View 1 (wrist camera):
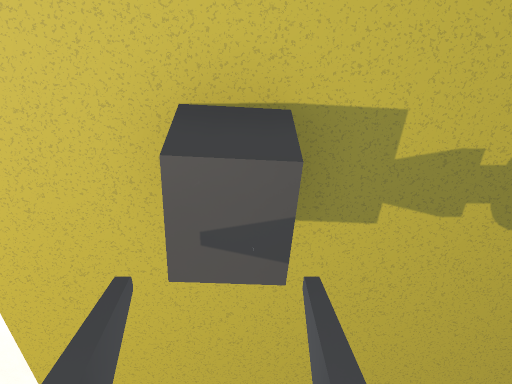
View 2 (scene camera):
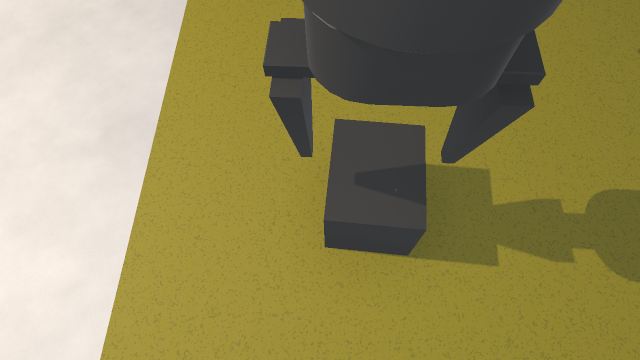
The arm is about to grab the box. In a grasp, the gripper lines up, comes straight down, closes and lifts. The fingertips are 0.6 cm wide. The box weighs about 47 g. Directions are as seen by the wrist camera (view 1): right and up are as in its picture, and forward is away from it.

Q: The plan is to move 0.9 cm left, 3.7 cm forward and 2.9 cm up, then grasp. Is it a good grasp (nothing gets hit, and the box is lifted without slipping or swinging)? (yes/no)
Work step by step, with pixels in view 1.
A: Open fingertips: (136, 201) and (275, 202)
Their height above the table: 3.2 cm
Way in: a finger hits the box at (288, 224).
Answer: no
